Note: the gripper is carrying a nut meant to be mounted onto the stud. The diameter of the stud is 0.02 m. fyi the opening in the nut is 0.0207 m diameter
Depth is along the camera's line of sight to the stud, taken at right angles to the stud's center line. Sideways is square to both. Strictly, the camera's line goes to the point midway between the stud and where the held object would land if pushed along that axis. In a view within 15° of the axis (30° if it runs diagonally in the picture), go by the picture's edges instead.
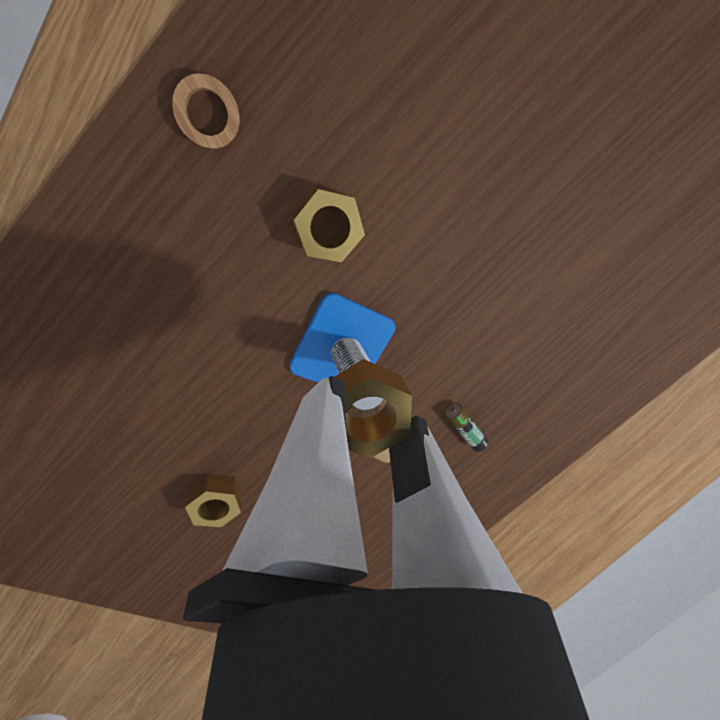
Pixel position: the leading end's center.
(364, 397)
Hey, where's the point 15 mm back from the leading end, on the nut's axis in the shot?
(369, 417)
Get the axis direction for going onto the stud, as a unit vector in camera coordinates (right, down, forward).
[-0.25, -0.46, 0.85]
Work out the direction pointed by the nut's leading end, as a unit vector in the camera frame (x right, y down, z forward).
[-0.14, -0.42, 0.90]
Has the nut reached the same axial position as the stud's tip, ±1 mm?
No
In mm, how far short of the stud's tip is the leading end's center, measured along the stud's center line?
26.8 mm
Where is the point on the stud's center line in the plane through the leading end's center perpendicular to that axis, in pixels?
(384, 427)
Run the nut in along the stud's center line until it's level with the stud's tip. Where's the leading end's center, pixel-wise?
(349, 367)
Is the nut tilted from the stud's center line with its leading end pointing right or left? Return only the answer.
Right
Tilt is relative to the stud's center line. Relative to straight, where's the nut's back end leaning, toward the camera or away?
It's leaning toward the camera.
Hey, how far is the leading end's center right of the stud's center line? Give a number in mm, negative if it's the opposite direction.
-2.3
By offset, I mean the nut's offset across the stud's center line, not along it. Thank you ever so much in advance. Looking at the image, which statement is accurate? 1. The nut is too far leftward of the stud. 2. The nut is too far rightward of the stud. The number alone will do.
1
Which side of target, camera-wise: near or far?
Near.
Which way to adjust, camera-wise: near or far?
Far.
